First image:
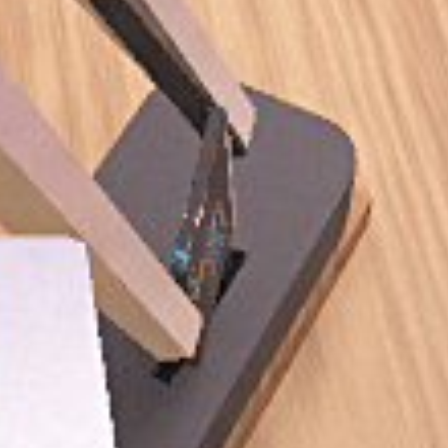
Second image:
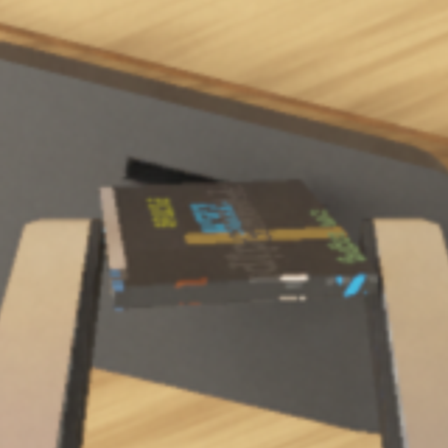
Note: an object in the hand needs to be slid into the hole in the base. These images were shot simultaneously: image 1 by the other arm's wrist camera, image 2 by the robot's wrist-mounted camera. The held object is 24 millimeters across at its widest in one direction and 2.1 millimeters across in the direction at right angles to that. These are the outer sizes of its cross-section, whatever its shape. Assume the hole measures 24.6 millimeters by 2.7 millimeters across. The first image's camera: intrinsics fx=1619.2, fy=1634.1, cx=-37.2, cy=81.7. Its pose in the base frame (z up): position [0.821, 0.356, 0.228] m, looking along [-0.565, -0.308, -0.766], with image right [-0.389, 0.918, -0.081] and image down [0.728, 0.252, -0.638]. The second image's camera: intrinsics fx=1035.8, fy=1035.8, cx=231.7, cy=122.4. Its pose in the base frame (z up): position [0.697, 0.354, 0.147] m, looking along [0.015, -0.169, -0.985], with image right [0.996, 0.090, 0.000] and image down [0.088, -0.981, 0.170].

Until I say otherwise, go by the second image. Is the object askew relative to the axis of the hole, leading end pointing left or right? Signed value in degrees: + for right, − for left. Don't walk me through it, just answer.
-9.1
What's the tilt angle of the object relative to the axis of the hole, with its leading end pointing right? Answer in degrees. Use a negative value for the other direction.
-9.1
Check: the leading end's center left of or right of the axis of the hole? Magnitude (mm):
left, 3 mm
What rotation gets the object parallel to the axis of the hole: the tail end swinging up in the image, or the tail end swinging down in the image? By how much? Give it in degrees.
up, 2.8°
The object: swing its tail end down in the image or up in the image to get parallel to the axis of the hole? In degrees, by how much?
up, 2.8°
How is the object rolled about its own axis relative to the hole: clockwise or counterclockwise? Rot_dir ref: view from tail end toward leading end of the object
counterclockwise
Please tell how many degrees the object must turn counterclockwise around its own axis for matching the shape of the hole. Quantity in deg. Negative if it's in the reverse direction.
-14.5
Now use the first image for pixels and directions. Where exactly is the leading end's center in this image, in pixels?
(210, 290)
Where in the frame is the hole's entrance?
(201, 313)
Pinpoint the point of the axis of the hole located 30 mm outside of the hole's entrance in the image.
(208, 190)
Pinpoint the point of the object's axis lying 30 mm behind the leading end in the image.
(199, 193)
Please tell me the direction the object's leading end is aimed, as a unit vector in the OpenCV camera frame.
[0.17, 0.52, 0.84]
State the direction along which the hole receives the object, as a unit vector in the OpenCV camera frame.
[0.08, 0.64, 0.77]
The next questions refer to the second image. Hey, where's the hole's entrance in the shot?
(225, 193)
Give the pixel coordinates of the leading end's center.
(201, 191)
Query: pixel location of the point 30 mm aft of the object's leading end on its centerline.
(244, 283)
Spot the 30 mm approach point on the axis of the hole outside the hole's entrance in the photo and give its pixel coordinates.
(223, 270)
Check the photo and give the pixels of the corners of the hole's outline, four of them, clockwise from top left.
(129, 158), (326, 207), (320, 228), (124, 178)
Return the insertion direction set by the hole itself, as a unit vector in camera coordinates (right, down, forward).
[0.00, -0.17, 0.99]
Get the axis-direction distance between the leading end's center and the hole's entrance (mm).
2 mm
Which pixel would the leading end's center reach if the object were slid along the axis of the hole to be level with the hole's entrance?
(202, 187)
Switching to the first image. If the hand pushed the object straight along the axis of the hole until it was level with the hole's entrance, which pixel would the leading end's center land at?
(210, 298)
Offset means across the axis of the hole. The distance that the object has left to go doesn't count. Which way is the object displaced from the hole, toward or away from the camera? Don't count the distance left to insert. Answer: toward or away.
away
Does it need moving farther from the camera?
No.
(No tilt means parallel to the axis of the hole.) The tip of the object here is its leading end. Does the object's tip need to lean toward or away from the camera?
It needs to lean toward the camera.
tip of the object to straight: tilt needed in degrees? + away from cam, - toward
-8.5°
